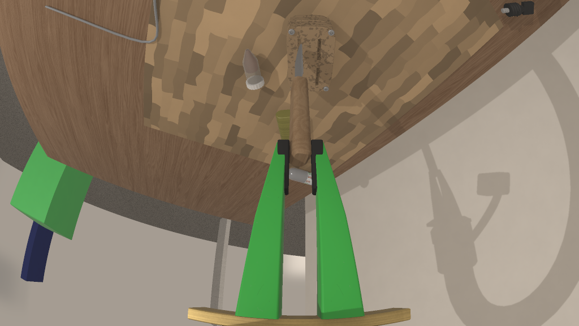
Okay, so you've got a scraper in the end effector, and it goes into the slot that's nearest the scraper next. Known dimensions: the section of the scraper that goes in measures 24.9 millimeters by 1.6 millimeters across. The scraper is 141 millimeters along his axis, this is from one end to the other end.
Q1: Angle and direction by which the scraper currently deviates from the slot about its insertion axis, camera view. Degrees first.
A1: 14° clockwise
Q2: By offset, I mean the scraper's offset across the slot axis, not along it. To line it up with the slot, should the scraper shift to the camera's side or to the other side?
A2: the other side
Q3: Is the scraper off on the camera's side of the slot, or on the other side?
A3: the camera's side
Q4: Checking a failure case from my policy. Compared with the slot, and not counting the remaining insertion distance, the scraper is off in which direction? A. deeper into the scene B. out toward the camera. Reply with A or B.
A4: B
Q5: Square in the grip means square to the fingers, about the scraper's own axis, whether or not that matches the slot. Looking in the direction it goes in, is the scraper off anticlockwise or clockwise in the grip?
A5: clockwise
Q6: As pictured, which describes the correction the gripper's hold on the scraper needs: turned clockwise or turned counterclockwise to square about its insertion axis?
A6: It needs to be turned counterclockwise.
